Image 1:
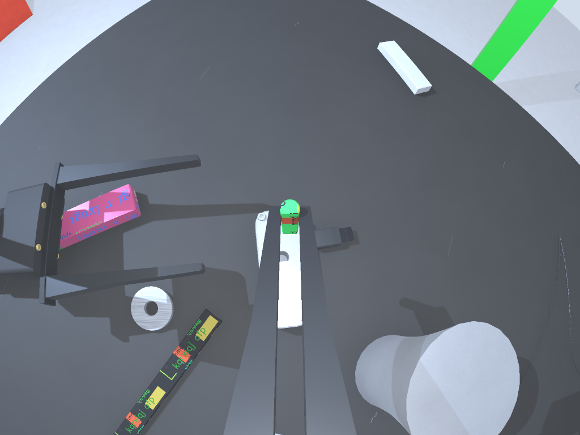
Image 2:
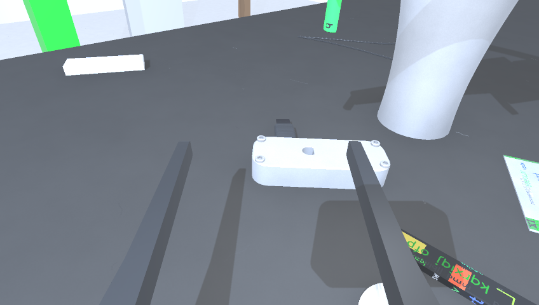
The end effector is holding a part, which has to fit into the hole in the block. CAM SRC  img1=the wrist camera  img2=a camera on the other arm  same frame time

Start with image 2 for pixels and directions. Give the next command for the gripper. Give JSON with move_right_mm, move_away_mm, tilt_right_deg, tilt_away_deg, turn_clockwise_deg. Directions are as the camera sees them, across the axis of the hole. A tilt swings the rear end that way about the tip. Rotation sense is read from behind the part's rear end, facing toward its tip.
{"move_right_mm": -2.8, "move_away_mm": 2.3, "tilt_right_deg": -1, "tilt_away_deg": 6, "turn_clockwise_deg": -7}
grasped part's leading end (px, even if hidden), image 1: (289, 229)
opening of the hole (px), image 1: (282, 257)
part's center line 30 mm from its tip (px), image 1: (289, 210)
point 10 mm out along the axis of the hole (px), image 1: (283, 254)
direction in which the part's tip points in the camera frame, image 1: [0.00, 0.31, 0.95]
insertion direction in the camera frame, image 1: [-0.10, 0.33, 0.94]
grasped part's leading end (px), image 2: (331, 30)
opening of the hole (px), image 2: (309, 150)
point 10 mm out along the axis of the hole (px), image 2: (311, 138)
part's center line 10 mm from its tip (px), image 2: (334, 10)
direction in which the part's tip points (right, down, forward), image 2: [-0.04, 0.75, 0.66]
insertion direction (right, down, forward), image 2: [-0.04, 0.81, 0.58]
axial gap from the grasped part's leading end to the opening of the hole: 82.1 mm
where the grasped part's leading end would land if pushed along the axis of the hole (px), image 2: (313, 153)
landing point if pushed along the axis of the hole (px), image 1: (279, 260)
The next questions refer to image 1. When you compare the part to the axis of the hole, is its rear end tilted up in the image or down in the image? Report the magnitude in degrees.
down, 1 deg
